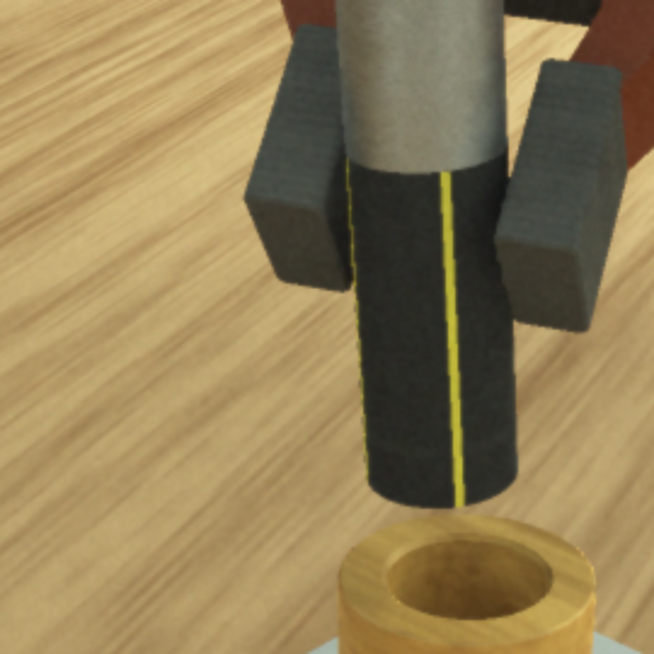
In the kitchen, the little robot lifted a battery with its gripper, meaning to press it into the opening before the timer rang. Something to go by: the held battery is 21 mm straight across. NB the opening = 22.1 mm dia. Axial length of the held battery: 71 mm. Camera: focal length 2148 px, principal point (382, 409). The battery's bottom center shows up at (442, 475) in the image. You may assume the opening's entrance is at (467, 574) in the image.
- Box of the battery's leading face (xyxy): [366, 441, 518, 510]
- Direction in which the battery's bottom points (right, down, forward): [0.05, 0.90, 0.43]
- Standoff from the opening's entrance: 12.1 mm
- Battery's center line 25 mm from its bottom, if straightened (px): (445, 308)
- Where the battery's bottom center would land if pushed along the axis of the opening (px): (440, 551)
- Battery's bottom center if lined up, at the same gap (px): (469, 497)
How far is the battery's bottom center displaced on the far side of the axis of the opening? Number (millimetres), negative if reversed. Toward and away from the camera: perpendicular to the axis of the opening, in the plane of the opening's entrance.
6.2
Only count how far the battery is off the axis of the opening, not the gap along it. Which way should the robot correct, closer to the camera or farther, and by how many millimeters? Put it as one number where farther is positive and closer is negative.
-6.2 mm
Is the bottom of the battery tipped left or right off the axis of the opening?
Right
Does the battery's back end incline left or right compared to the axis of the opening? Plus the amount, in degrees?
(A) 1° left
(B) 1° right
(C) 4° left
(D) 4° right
C
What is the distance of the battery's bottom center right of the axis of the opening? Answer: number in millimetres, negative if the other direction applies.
-3.8
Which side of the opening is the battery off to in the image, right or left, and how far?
Left, 3.8 mm
